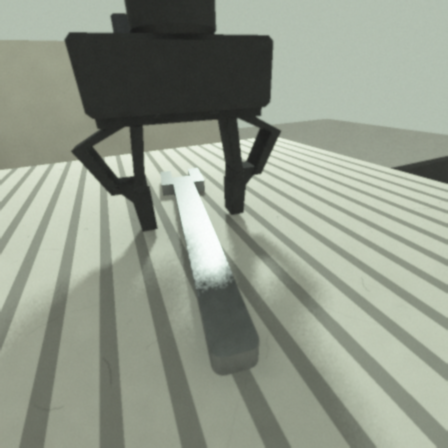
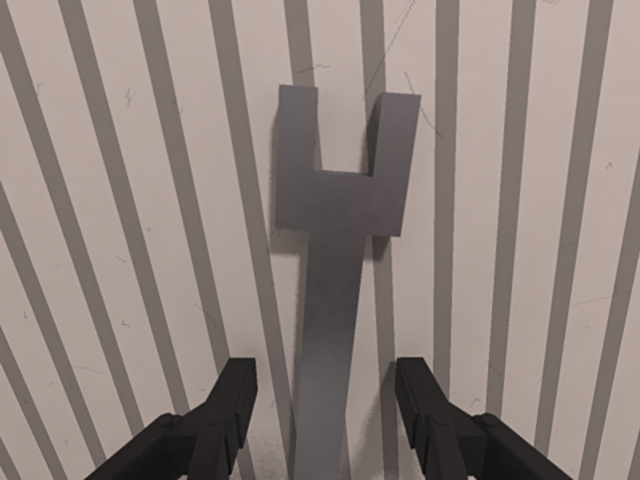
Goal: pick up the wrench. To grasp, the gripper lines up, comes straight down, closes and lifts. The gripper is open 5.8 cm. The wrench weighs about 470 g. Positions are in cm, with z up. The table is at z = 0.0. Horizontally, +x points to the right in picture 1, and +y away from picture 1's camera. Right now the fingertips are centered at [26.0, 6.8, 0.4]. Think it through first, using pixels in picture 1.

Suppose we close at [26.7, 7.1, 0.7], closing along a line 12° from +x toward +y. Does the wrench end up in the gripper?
Open fingertips: [165, 217] and [236, 208]
Their height above the table: 0.7 cm
Way in: clear.
The fingers overlap it by 0.5 cm from their tips.
Width at the pads: 1.9 cm
Once gripped, the pads press on it head-on.
Weight: about 470 g
Center of mass: [192, 214], 0.1 cm horizontally from the middle of where it's gripped
The pads can hold that.
Answer: Yes.
